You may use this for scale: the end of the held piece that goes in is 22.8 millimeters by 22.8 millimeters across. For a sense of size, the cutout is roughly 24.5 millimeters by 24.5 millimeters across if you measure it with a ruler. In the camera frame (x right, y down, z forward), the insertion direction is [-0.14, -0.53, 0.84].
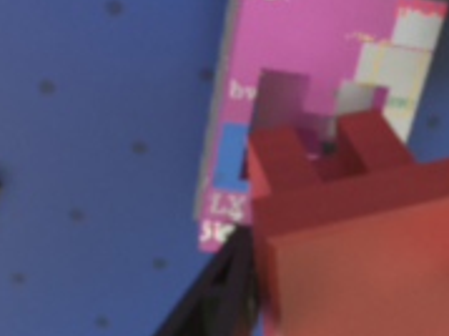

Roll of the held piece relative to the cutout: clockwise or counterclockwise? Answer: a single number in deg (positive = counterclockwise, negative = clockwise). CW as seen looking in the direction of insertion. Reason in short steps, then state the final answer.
Across its leading end, its midline runs from (253, 186) to (373, 161)
Matched to the cutout, that would run from (253, 173) to (371, 174)
So it's rolled about 15° counterclockwise
Answer: 15
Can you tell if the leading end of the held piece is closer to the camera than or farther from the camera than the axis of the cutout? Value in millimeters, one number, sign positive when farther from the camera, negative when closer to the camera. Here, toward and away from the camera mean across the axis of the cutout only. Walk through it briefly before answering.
Leading end at (314, 173), cutout at (312, 134)
Gap along the axis ≈ 17.2 mm
Pushed straight in, it lands at (305, 123)
Its miss has a component of 11.8 px closer to the camera
Scale that way ≈ 4.54 px/mm
Offset = 11.8 / 4.54 = 2.6 mm
Answer: -2.6
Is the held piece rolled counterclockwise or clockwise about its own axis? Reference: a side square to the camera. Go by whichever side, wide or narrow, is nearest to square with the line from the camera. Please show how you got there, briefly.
Across its leading end, its midline runs from (253, 186) to (373, 161)
Square to the camera, that would run from (258, 203) to (369, 144)
So it's rolled about 20° clockwise
Answer: clockwise
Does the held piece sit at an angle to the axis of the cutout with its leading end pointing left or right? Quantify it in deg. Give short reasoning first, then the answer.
Leading end at (314, 173)
30 mm back along its center line: (374, 287)
If it were straight, that would be at (335, 288)
The difference has a component of 39.4 px right
At about 6.95 px/mm, that's 39.4 / 6.95 = 5.7 mm
Its back end leans asin(5.7 / 30) = 11° that way, so its leading end points left
Answer: left, 11°
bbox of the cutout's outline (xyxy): [238, 69, 390, 192]
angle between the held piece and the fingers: 20°
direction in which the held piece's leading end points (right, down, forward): [-0.33, -0.53, 0.78]
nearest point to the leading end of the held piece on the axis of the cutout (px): (322, 184)
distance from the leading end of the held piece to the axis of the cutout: 2.8 mm
